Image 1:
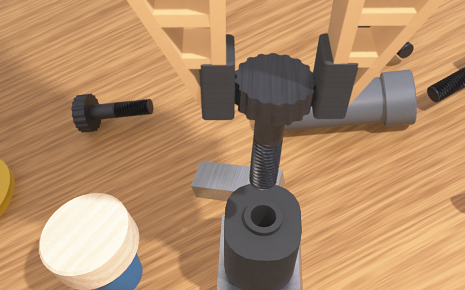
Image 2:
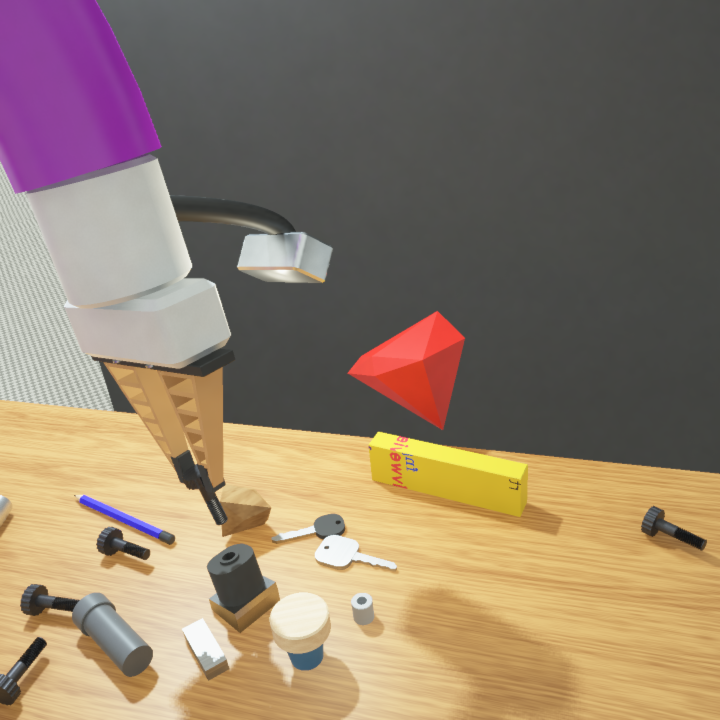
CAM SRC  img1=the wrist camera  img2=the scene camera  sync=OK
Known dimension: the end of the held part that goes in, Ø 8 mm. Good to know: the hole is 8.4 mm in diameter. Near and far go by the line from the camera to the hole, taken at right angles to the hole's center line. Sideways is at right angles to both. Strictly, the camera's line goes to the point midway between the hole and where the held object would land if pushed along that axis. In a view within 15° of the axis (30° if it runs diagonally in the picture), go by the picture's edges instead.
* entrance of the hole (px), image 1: (263, 216)
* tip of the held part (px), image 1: (262, 180)
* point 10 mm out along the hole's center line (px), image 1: (265, 198)
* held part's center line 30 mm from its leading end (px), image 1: (272, 101)
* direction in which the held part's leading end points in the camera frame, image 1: [-0.04, 0.69, 0.72]
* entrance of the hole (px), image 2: (228, 556)
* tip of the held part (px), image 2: (221, 521)
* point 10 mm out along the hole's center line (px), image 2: (223, 542)
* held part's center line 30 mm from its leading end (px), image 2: (202, 481)
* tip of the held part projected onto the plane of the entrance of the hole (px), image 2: (234, 553)
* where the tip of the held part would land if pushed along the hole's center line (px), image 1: (258, 224)

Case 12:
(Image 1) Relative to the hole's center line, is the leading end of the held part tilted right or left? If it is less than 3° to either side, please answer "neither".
neither

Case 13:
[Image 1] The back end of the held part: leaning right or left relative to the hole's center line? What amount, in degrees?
right, 1°

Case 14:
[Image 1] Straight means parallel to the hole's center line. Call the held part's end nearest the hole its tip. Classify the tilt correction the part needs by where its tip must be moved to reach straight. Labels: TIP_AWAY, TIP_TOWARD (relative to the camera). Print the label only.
TIP_AWAY

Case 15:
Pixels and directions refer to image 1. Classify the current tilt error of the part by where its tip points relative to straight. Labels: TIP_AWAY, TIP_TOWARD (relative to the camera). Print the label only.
TIP_TOWARD

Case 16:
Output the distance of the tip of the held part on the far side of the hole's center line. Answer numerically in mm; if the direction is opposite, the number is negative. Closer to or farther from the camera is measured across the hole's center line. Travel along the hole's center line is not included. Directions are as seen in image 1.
-3.3

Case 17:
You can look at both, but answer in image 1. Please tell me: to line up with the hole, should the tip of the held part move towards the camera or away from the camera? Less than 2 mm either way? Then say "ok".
away

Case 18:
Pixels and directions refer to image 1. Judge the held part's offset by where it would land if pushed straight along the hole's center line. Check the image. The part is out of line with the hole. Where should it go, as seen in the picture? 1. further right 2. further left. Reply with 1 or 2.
1
